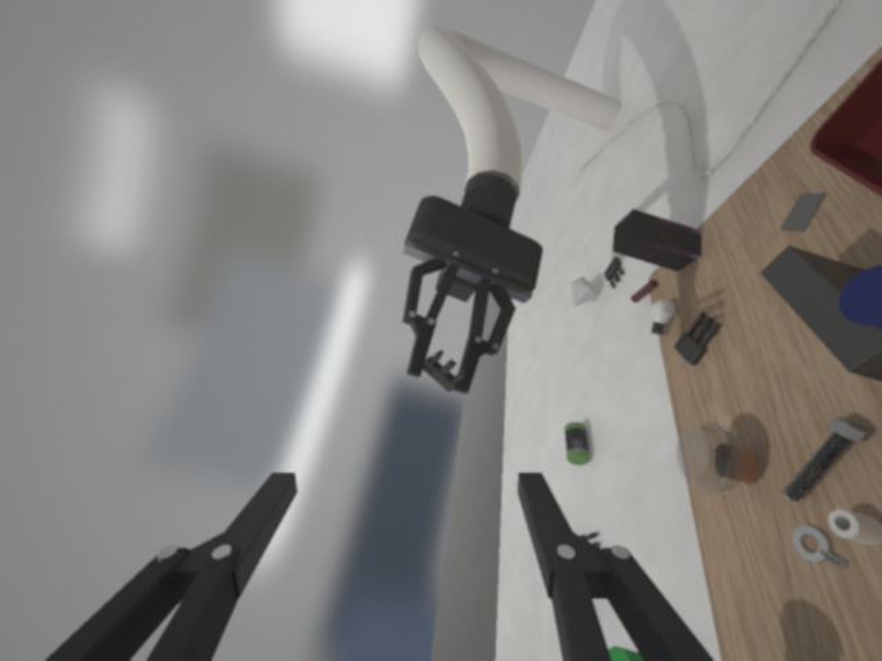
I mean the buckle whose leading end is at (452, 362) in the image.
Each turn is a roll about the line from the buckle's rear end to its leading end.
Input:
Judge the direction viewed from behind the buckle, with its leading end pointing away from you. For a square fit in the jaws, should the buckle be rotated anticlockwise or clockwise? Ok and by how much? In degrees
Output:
23 degrees clockwise
